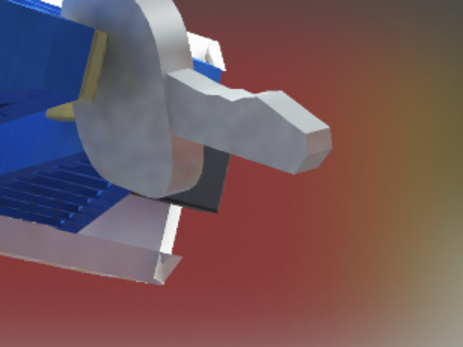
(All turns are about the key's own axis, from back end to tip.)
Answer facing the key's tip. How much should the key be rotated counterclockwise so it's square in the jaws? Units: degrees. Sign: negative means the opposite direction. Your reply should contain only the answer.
-27
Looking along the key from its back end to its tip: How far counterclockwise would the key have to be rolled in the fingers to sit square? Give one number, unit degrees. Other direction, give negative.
27
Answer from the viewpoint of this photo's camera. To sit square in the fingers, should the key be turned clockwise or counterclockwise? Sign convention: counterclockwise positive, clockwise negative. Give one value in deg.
-27
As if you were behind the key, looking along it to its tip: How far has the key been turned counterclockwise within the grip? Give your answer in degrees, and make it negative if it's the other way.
-27
